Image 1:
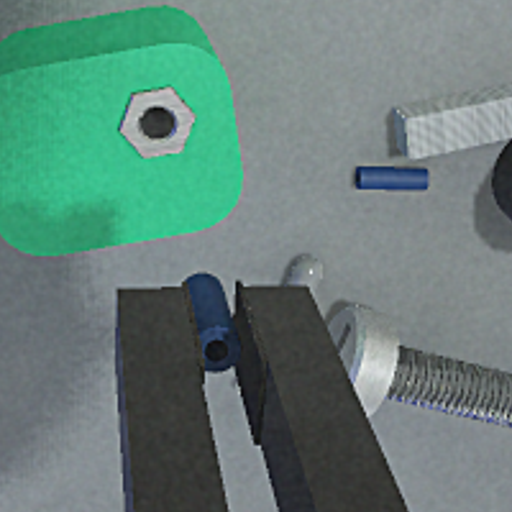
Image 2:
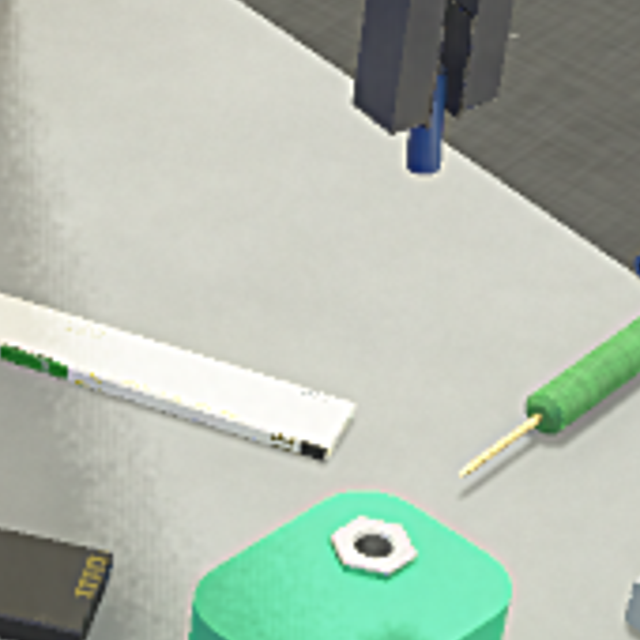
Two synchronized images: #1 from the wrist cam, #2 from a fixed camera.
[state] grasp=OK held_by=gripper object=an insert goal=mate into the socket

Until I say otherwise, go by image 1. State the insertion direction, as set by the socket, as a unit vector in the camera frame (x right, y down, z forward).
[0.00, -0.29, 0.96]

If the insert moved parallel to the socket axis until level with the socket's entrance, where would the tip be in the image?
(157, 110)

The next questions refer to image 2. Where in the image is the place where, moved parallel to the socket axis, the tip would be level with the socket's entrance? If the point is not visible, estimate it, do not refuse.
(363, 535)

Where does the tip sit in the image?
(423, 166)

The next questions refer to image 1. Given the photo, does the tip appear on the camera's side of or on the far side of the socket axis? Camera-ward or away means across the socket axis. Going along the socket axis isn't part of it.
camera's side

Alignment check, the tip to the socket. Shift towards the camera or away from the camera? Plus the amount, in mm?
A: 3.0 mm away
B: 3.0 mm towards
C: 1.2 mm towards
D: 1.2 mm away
A

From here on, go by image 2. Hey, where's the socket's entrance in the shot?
(374, 543)

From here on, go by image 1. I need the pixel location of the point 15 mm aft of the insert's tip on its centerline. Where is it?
(212, 336)

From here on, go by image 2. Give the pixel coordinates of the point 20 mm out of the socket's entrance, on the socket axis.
(387, 463)

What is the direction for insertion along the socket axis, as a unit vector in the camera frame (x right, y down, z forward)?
[-0.07, 0.75, 0.66]

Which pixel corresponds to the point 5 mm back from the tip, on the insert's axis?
(424, 141)

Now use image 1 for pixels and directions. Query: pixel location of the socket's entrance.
(157, 124)

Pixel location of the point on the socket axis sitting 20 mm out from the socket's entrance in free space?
(164, 155)

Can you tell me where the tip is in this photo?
(201, 293)

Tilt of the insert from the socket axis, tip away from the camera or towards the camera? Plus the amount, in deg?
away, 6°
